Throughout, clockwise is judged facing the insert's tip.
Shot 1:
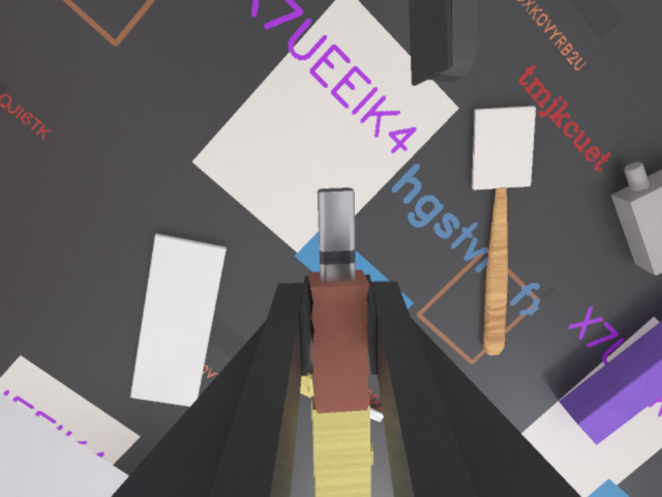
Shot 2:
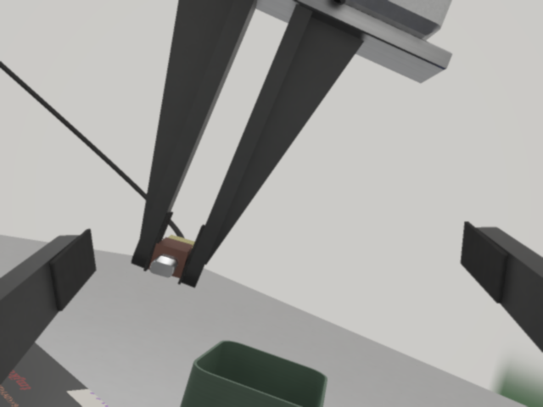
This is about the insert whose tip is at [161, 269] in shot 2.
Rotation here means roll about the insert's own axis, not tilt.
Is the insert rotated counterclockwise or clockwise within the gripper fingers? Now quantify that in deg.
5 degrees counterclockwise
